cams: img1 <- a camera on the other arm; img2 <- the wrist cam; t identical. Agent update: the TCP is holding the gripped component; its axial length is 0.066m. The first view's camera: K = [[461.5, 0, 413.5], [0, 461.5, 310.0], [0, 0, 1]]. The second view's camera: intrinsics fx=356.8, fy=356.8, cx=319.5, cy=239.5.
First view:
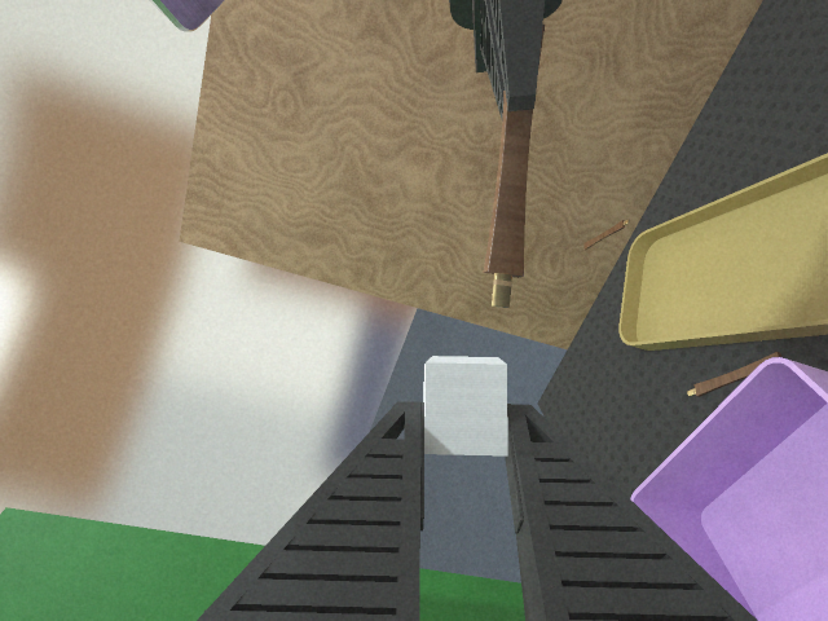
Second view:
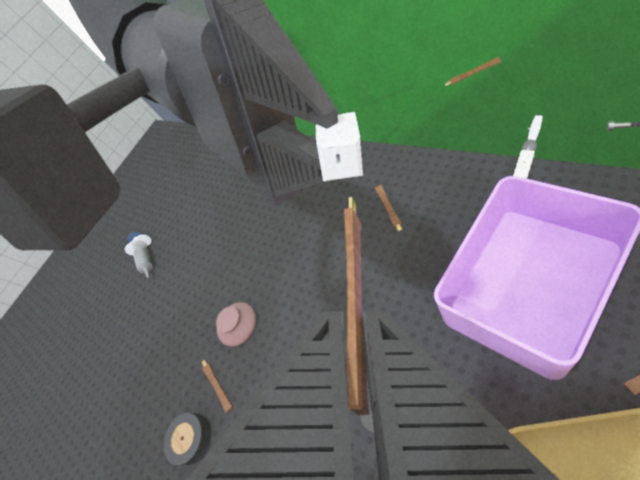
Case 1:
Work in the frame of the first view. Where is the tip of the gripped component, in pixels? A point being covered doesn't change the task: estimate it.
(500, 307)

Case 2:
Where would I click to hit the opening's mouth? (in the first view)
(456, 358)

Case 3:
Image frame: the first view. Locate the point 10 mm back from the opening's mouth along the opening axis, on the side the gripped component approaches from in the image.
(456, 310)

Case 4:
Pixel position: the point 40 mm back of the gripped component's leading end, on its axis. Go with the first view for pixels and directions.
(516, 131)

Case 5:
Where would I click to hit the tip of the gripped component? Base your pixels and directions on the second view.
(352, 201)

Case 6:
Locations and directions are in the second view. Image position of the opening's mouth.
(338, 158)

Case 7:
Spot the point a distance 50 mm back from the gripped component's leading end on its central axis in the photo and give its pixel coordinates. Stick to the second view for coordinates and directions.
(356, 342)

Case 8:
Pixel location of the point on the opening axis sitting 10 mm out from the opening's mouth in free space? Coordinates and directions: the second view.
(340, 176)

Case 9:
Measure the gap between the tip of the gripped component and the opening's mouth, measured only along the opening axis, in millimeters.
11 mm

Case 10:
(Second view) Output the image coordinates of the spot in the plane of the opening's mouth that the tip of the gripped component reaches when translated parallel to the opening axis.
(349, 181)

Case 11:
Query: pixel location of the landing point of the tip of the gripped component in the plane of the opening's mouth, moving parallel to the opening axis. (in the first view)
(500, 359)

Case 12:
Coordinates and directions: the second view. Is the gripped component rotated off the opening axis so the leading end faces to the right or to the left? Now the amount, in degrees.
Right, 5 degrees

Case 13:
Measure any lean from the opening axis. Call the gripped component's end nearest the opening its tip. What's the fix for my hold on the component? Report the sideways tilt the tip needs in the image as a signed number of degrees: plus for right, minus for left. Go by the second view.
-5°

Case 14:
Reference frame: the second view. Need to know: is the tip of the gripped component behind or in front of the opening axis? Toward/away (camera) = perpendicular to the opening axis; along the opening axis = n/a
Behind

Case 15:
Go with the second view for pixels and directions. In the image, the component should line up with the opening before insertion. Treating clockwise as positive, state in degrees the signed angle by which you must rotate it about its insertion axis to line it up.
+15°

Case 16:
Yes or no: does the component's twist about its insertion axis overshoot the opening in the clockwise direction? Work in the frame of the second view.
No

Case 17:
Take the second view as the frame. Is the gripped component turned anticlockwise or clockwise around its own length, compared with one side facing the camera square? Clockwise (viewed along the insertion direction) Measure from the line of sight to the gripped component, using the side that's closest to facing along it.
Anticlockwise

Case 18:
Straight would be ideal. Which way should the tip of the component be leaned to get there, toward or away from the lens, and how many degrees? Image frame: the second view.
Away from the lens, 5°

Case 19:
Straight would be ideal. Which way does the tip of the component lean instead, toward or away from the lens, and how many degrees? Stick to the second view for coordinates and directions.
Toward the lens, 5°

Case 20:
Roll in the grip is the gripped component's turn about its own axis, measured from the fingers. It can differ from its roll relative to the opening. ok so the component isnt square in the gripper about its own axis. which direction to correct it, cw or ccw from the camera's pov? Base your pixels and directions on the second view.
cw
